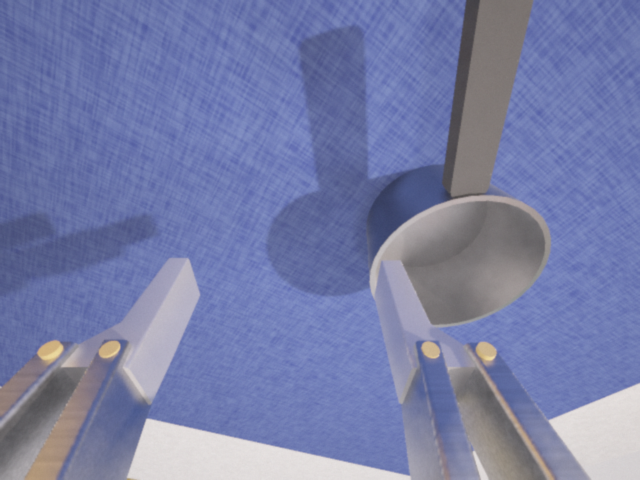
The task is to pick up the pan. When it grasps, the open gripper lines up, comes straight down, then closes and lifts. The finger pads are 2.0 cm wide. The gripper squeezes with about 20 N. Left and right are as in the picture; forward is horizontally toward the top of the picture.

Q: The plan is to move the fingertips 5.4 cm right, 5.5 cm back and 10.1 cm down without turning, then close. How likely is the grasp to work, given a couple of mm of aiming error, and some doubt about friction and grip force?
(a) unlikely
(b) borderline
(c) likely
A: c

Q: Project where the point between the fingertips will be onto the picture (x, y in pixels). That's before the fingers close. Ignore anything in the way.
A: (368, 240)

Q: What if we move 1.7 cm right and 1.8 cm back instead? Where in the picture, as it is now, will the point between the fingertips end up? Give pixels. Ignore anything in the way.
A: (327, 308)

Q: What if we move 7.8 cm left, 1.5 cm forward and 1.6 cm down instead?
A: (98, 225)

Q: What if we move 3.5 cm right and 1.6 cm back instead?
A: (370, 304)

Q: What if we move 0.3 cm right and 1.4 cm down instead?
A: (295, 257)

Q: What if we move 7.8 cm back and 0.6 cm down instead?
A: (296, 369)

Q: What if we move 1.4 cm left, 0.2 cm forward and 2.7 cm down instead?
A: (261, 235)

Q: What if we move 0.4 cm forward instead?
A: (286, 270)

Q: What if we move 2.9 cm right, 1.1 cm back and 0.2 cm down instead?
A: (357, 292)
